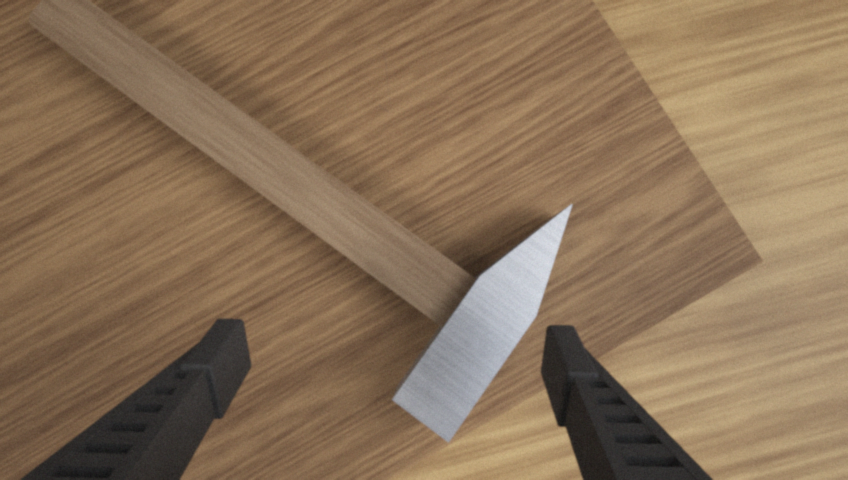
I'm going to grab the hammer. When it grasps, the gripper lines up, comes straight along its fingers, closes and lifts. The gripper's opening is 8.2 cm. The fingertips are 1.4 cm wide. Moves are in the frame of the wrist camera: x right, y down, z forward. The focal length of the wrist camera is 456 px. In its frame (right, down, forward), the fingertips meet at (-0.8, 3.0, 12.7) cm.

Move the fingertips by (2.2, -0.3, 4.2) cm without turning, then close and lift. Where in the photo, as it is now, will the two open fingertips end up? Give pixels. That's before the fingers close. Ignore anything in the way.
(352, 308) and (574, 313)

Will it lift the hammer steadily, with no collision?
No.

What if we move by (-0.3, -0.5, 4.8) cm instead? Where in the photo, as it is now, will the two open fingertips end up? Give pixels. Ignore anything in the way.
(289, 301) and (503, 305)

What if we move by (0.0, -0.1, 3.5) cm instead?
(286, 318) and (517, 323)

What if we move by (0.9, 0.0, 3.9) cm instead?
(313, 319) and (539, 323)

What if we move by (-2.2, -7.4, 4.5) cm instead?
(236, 121) and (453, 124)

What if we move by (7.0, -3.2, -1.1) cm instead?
(505, 228) and (831, 233)

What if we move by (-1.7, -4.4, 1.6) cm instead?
(213, 190) and (475, 194)
